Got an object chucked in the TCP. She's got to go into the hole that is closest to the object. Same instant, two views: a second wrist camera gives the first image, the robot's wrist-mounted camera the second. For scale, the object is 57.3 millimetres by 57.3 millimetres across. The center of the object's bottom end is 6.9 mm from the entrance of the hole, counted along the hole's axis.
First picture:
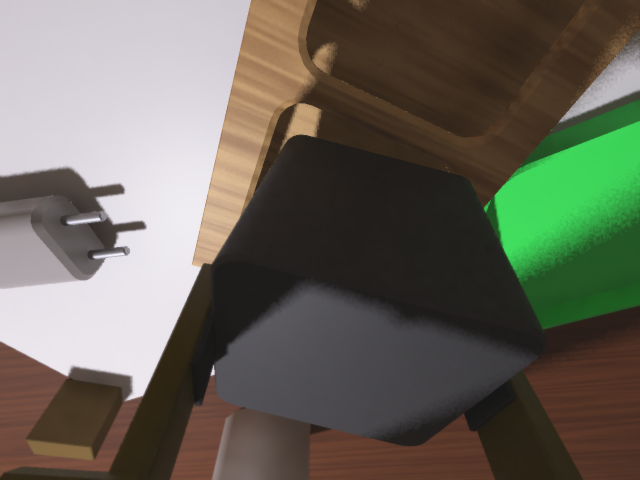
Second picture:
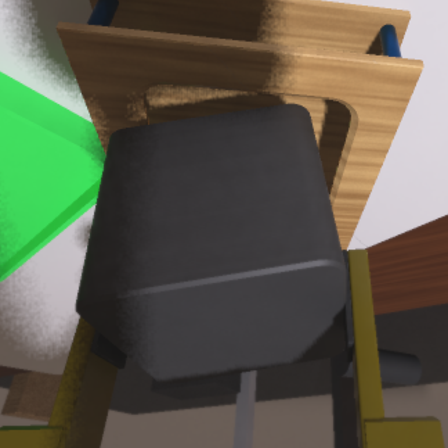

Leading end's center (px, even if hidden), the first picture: [356, 230]
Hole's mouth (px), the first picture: [338, 215]
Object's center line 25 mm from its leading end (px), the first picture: [351, 284]
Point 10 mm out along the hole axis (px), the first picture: [339, 232]
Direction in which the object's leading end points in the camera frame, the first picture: [0.14, -0.62, 0.77]
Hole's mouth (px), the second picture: [248, 167]
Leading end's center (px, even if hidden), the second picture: [228, 183]
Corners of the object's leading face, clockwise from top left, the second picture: [106, 131], [306, 101], [316, 220], [171, 243]
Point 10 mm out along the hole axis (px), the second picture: [246, 190]
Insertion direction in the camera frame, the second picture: [-0.01, -0.83, 0.55]
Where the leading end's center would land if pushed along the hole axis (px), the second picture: [230, 167]
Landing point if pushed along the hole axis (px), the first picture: [354, 219]
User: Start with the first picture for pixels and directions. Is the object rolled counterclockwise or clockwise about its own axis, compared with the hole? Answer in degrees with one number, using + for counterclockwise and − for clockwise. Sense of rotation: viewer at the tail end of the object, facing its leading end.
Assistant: 11
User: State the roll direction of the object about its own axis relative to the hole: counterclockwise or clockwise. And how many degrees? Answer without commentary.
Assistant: 11° counterclockwise
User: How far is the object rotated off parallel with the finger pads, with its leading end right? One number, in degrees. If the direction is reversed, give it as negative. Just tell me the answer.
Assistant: 8
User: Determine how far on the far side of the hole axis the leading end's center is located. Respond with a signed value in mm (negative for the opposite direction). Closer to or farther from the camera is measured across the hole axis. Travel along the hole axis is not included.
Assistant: 2.6
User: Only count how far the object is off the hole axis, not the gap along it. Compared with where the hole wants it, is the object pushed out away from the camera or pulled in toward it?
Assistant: Pushed out
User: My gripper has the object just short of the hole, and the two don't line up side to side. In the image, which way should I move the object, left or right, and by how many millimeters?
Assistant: Left, 5.5 mm
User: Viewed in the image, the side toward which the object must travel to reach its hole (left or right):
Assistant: Left
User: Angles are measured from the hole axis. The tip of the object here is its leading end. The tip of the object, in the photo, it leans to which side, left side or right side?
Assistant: right
